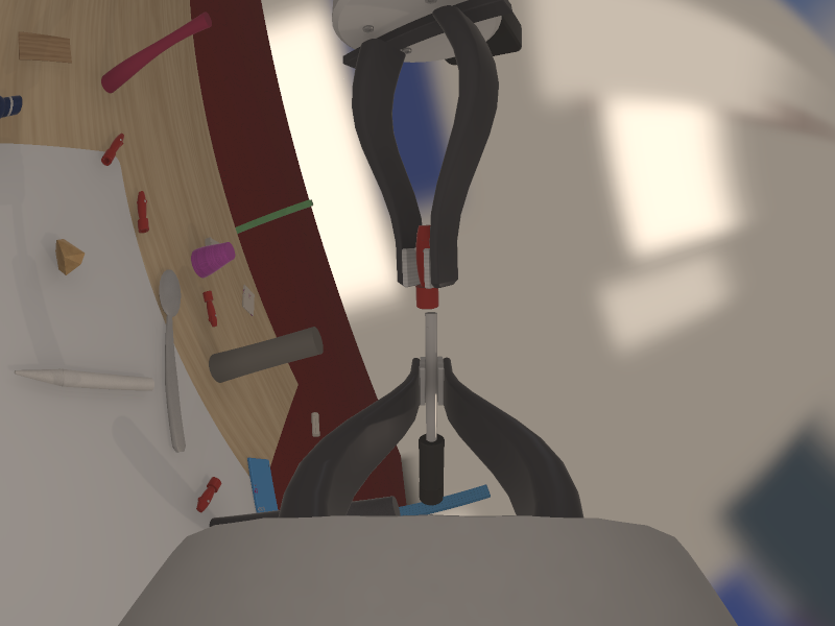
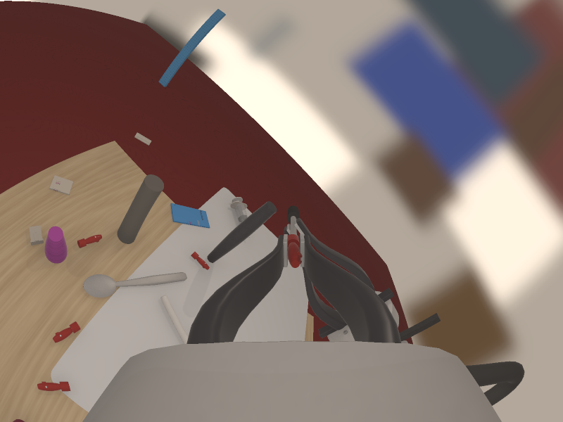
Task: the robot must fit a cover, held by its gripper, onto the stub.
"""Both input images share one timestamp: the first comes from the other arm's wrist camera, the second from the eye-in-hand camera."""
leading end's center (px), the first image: (427, 306)
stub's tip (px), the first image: (431, 313)
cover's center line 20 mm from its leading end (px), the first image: (426, 259)
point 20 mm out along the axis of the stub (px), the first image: (430, 266)
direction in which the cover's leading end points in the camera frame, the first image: [0.04, 0.95, 0.31]
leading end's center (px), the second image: (292, 239)
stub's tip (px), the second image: (293, 237)
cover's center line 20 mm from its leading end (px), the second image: (293, 253)
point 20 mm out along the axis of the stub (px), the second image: (293, 246)
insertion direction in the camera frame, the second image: [0.05, -0.19, 0.98]
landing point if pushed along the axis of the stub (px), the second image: (292, 238)
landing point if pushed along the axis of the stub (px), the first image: (427, 313)
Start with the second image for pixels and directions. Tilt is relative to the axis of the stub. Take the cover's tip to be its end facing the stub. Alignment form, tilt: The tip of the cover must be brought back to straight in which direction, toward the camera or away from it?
The tip must be brought back 7° away from the camera.
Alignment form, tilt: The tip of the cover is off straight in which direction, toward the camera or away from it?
The tip is off straight by 7° toward the camera.
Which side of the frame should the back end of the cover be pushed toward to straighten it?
Left
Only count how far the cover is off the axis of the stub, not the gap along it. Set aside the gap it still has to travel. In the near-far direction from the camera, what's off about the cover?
It's too far from the camera.
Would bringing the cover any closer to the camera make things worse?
No
